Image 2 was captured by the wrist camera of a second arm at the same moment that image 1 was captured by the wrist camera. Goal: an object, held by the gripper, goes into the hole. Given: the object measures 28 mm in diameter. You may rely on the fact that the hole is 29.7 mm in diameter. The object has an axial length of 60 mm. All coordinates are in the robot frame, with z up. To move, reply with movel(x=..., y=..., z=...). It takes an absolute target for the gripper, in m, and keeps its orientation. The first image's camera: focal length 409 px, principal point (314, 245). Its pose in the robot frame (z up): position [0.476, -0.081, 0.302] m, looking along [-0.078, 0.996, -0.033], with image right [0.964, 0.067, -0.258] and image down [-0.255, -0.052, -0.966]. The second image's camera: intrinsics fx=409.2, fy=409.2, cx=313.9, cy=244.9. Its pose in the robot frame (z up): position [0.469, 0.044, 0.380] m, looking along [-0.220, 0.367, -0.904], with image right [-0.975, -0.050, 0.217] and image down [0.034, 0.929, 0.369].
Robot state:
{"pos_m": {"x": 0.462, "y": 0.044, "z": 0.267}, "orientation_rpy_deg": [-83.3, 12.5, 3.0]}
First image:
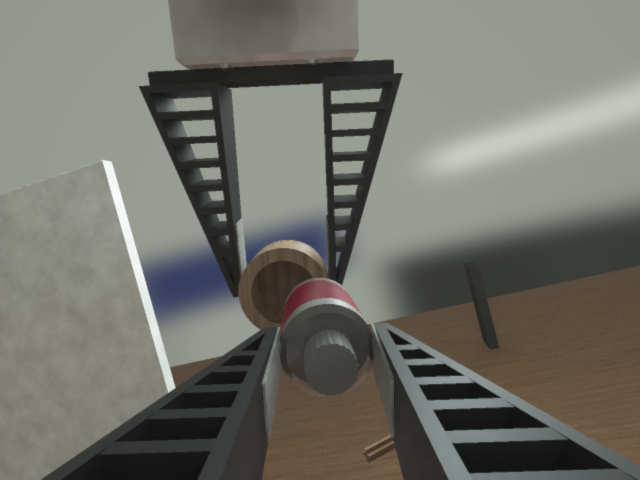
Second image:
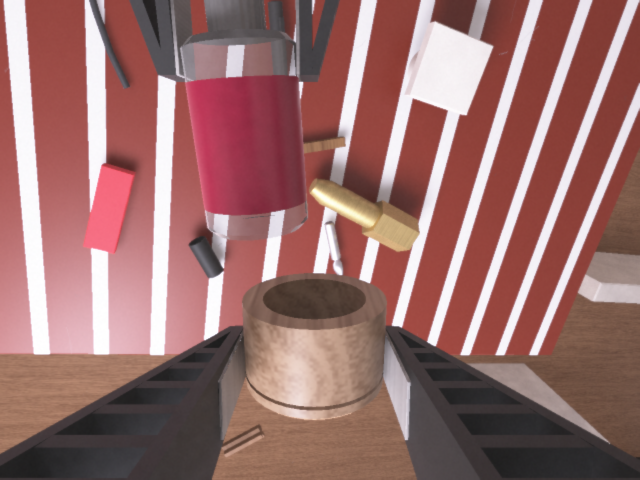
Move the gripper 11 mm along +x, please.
movel(x=0.473, y=0.044, z=0.267)
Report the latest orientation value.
[-83.3, 12.5, 3.0]
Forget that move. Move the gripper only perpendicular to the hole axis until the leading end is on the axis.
movel(x=0.447, y=0.043, z=0.273)
